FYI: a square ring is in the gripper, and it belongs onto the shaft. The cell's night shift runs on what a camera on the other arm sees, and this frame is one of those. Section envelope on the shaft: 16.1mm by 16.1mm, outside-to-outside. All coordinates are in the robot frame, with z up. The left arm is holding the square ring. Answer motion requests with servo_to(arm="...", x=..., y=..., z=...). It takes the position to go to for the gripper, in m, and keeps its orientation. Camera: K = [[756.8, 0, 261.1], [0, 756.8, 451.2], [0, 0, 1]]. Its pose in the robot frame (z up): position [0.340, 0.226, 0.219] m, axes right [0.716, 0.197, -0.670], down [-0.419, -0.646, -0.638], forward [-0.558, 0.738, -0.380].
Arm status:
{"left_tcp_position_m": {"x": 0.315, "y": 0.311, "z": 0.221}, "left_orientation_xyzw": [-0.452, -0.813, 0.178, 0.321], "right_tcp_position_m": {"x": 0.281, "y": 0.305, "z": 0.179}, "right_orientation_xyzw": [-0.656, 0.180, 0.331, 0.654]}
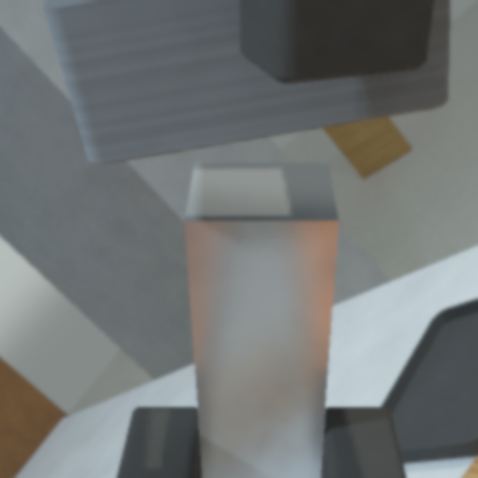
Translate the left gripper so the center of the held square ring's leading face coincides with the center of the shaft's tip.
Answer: servo_to(arm="left", x=0.309, y=0.306, z=0.213)
